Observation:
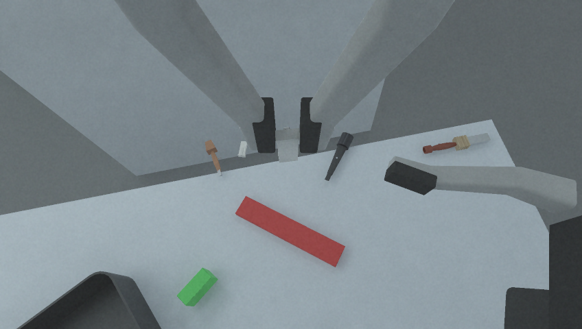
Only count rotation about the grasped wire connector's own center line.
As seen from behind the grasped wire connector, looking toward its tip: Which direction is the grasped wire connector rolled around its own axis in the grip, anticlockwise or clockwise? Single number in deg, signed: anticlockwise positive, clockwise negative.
7
